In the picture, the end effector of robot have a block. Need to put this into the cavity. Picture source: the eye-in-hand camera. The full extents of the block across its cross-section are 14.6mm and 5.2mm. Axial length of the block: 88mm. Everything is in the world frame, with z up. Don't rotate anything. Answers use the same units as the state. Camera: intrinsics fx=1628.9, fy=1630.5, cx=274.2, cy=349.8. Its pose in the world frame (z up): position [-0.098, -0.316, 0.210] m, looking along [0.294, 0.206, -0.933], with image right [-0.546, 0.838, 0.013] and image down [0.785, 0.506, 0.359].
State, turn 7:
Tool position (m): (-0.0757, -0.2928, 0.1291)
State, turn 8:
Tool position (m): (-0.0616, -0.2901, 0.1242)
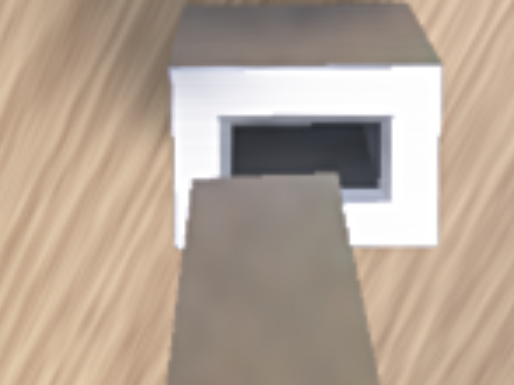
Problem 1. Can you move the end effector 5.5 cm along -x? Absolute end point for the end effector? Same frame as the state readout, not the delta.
(-0.1166, -0.2901, 0.1242)

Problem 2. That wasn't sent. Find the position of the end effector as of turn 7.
(-0.0757, -0.2928, 0.1291)
